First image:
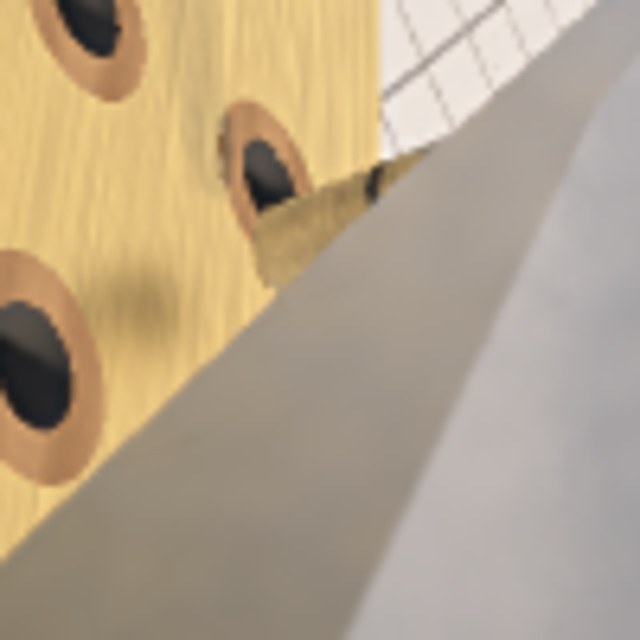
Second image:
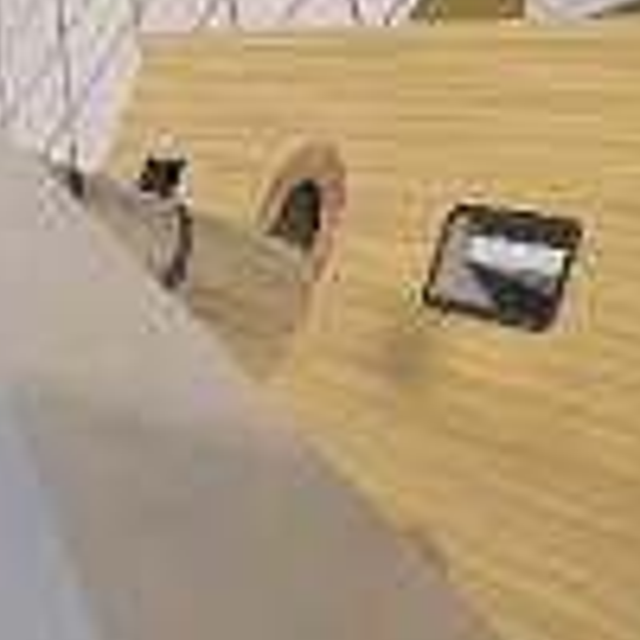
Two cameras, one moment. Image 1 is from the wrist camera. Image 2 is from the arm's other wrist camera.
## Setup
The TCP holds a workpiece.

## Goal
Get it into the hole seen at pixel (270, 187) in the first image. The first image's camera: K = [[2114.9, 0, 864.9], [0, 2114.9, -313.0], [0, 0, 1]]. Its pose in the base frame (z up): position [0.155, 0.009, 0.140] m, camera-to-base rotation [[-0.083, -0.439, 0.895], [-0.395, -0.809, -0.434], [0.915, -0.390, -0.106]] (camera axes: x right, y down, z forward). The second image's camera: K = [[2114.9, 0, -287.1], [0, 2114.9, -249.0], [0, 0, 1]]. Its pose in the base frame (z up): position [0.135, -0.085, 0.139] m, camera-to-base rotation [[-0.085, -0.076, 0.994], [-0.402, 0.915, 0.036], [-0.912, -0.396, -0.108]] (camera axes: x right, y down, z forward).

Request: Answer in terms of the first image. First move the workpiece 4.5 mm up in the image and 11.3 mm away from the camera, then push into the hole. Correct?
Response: Not yet. Tilt the workpiece's back end 4° away from the camera, pivoting on its tip. Then make that move, and guide it straight in.
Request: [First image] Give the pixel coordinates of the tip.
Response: (272, 261)
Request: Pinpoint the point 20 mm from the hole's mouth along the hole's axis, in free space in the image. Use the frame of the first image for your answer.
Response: (531, 79)
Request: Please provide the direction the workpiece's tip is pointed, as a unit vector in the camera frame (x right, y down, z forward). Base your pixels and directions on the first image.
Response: [-0.90, 0.40, 0.18]
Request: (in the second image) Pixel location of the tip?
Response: (293, 298)
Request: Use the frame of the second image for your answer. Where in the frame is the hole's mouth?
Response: (294, 229)
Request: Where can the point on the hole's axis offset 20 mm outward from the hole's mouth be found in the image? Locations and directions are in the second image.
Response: (32, 118)
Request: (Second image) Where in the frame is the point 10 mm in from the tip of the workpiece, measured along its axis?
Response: (152, 248)
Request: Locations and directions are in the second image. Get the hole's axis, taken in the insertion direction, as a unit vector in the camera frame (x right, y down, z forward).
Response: [0.91, 0.40, 0.11]
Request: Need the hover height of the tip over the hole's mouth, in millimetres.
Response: 3.8
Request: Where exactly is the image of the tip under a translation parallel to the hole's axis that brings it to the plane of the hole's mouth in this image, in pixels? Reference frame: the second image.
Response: (346, 320)
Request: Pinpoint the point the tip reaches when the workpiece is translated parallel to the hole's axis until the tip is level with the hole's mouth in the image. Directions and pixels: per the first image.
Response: (219, 283)
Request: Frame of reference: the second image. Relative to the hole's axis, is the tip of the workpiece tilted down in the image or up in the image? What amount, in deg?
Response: 3° up
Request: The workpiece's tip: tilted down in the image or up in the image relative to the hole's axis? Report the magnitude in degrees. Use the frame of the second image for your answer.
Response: 3° up
